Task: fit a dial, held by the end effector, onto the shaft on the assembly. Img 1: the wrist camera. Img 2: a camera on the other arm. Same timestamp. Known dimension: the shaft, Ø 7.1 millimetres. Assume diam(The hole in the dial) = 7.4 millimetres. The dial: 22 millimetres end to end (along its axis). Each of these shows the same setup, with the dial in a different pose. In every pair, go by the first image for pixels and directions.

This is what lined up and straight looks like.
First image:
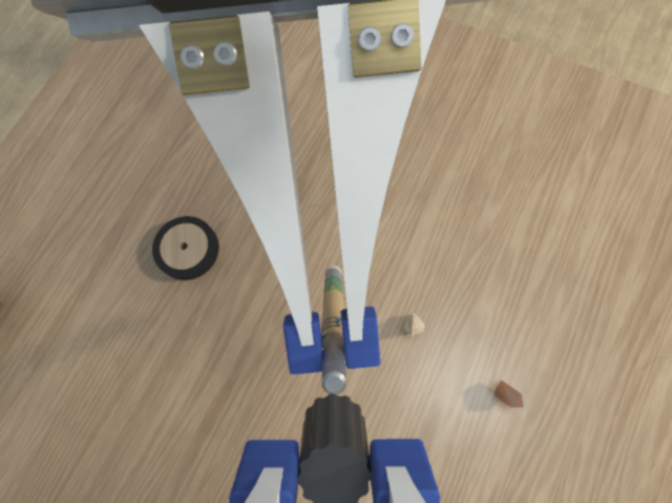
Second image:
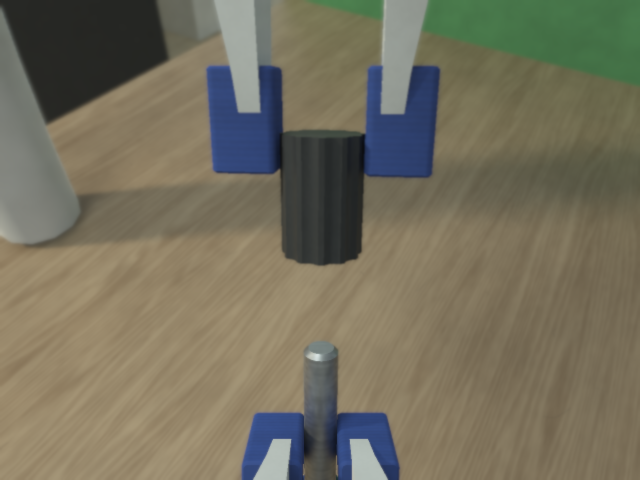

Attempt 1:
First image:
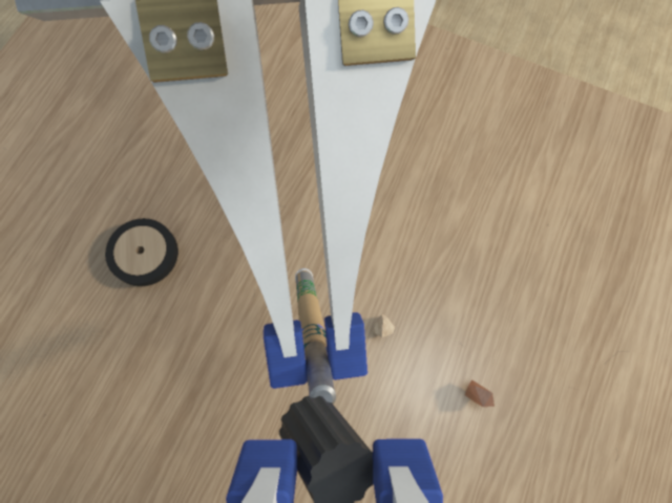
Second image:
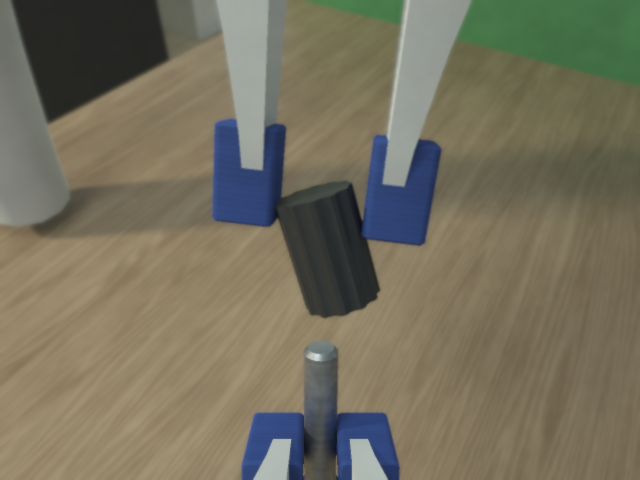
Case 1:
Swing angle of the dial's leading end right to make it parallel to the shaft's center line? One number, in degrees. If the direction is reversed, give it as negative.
16

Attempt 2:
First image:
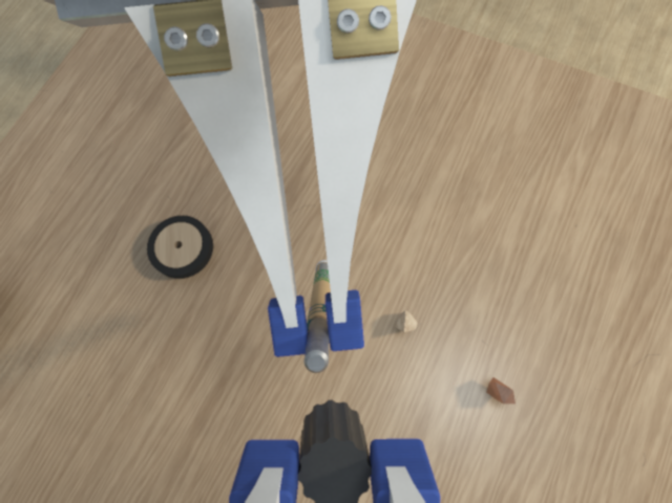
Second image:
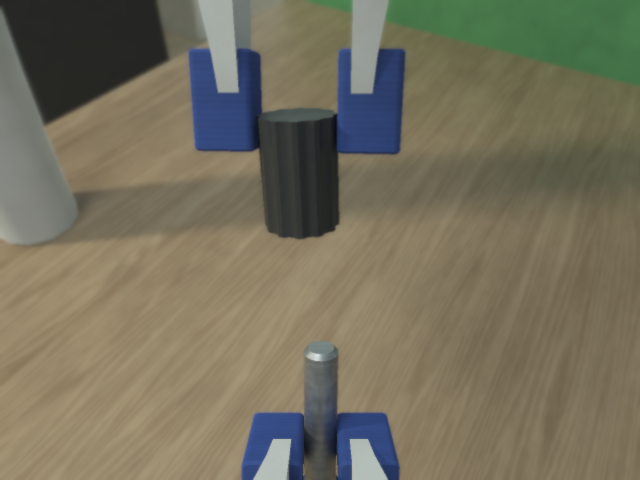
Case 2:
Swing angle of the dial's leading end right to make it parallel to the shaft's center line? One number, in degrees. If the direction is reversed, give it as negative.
1
